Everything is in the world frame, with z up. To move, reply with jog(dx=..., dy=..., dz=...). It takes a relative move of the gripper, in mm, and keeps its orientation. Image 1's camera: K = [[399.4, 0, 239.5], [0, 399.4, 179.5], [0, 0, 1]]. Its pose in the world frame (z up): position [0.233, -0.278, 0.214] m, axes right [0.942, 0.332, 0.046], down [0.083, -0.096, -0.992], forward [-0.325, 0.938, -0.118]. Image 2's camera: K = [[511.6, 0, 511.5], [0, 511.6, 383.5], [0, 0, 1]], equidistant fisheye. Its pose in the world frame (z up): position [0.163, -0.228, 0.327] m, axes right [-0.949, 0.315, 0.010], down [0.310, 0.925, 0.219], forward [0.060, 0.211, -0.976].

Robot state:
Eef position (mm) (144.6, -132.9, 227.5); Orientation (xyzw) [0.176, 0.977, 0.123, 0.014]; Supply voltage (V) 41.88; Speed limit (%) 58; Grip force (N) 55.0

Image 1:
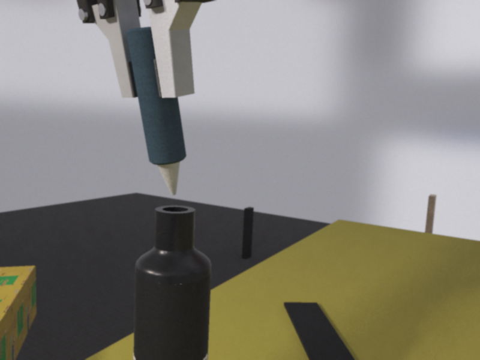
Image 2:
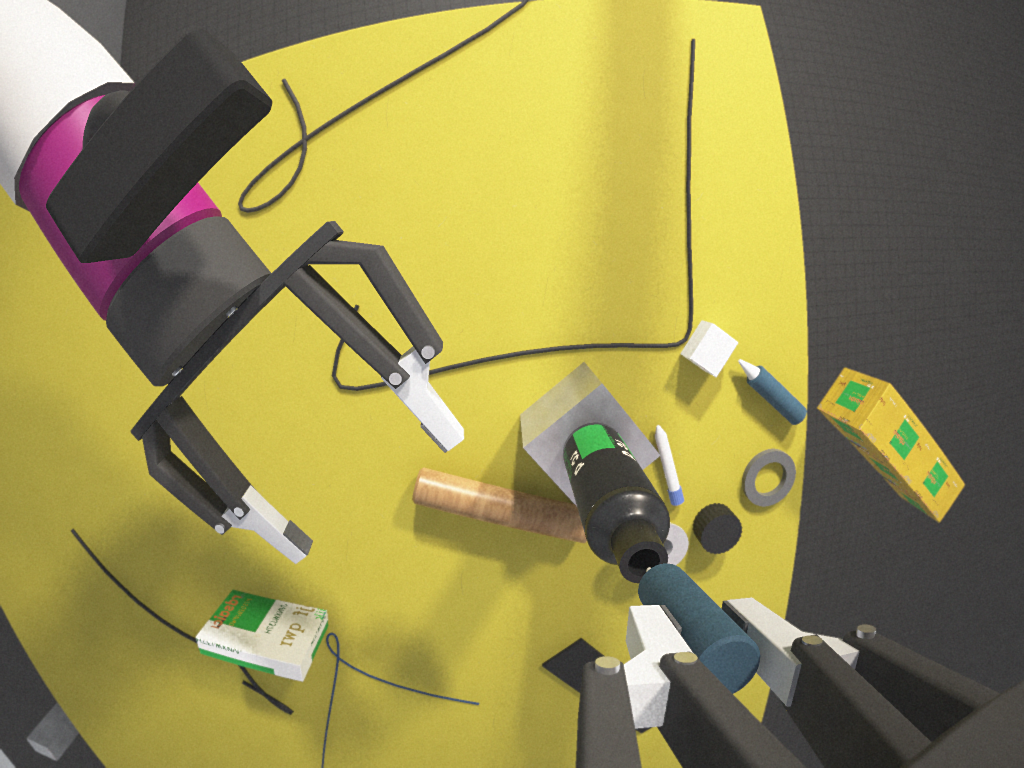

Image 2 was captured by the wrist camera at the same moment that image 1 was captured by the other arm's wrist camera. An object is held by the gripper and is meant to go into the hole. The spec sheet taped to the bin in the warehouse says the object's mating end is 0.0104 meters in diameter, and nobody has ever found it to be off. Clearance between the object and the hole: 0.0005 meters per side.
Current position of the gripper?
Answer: (144.6, -132.9, 227.5)
